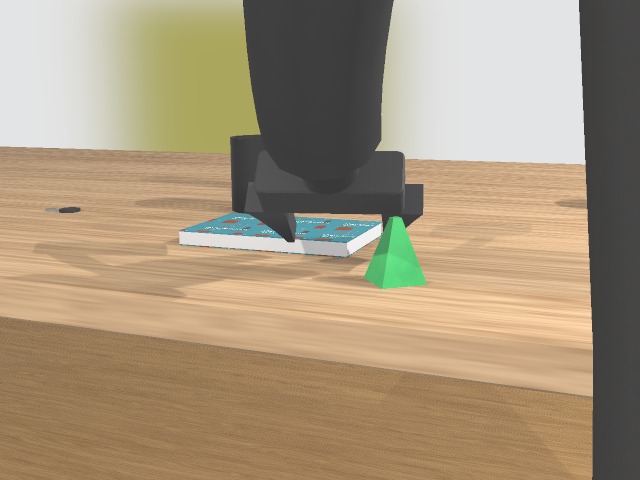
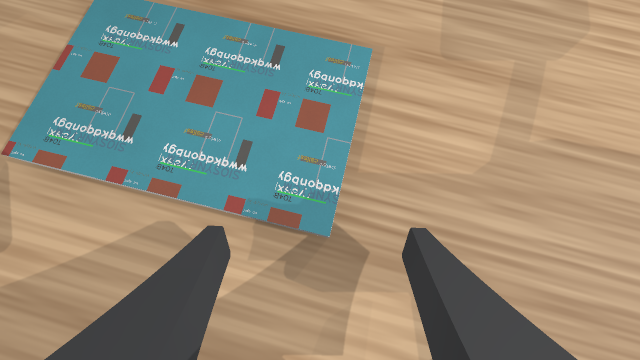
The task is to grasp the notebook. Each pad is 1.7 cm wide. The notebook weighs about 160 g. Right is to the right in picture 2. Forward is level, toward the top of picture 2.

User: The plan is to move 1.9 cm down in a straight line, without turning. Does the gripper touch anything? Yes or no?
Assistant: Yes
